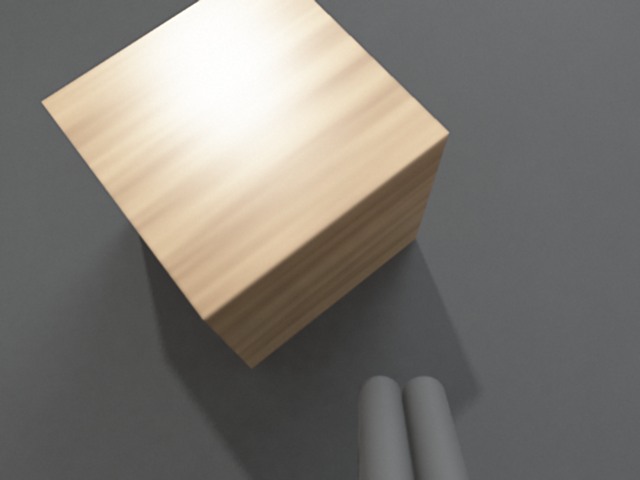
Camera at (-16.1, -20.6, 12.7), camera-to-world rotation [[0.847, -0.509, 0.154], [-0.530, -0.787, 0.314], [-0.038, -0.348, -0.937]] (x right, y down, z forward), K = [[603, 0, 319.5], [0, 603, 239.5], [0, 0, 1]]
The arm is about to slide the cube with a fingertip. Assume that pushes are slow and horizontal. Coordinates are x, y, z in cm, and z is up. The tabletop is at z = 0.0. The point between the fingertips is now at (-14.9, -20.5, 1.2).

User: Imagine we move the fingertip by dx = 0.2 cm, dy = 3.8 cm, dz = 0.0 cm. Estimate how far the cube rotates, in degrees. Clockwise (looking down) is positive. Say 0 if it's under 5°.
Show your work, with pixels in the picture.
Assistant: The push goes from (399, 421) to (299, 250).
In the picture, it goes mostly up.
The center of mass is at (259, 181). Projected to the push's height, it's at (266, 203).
The push's line passes through the center of mass.
Pushing up, through the center of mass, slides it with almost no turn.
Answer: 0

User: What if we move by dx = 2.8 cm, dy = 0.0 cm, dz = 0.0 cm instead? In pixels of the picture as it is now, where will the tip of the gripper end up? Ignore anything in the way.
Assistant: (521, 339)

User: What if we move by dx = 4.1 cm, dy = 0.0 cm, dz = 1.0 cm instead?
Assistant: (595, 289)

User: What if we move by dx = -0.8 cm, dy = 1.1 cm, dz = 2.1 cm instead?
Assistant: (325, 380)

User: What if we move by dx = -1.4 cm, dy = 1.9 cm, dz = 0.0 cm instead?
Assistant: (282, 371)
